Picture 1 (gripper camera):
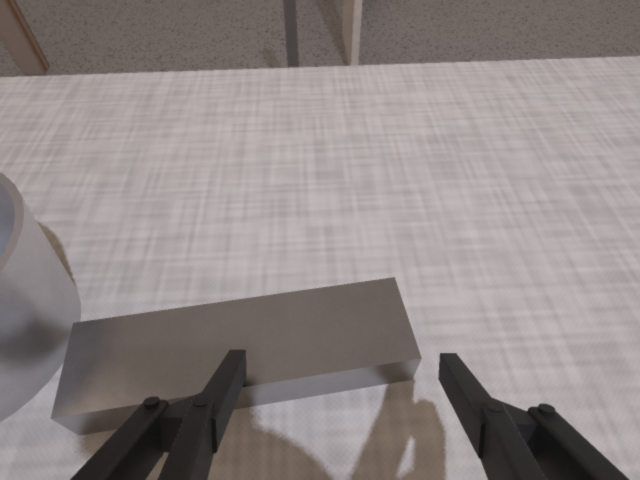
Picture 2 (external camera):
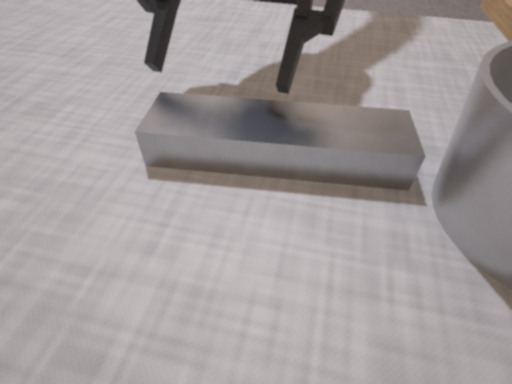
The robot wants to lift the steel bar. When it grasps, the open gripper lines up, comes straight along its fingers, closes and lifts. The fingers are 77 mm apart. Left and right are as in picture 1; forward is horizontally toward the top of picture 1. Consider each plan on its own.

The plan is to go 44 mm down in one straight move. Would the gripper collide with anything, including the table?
Yes

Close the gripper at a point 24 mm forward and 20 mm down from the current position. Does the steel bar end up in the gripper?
No.

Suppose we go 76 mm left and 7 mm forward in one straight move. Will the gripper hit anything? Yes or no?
No

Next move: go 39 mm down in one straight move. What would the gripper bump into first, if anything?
The steel bar

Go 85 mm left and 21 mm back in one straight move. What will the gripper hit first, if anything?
Nothing

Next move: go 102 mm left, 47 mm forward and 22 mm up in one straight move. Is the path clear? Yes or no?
No
